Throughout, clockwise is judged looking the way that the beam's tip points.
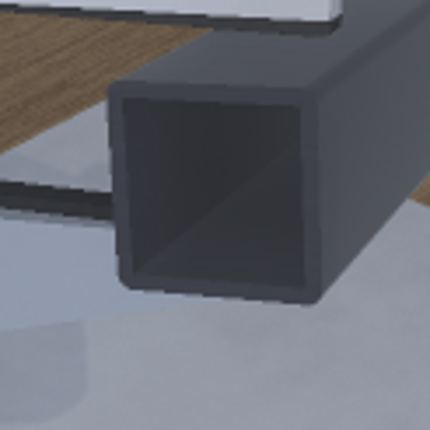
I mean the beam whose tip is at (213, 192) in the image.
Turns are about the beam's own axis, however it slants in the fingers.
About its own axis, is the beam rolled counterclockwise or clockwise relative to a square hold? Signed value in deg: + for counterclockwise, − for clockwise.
-2
